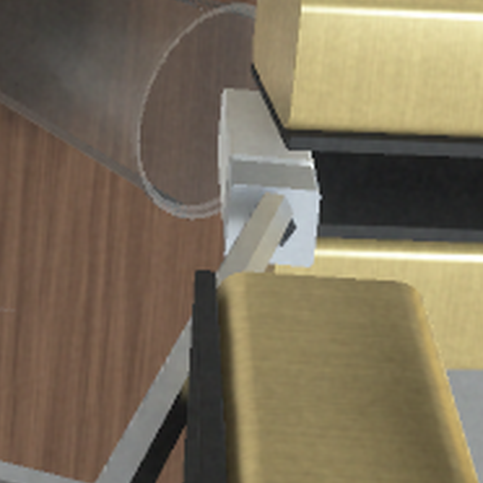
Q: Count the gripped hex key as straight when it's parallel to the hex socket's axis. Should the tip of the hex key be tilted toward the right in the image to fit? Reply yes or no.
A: no

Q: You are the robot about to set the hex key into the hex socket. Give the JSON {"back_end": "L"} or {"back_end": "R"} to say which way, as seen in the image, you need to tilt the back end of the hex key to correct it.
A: {"back_end": "R"}

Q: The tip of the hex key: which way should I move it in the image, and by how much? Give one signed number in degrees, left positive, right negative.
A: 16°

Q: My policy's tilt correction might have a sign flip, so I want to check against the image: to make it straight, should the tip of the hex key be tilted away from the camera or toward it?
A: The tip should be tilted toward the camera.

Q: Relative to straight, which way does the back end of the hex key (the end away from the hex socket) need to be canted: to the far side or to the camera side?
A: Far side

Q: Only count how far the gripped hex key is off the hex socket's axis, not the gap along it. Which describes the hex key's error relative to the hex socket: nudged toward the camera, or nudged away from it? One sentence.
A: It's nudged toward the camera.

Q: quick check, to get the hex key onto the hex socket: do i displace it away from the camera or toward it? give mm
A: away from the camera, 2 mm
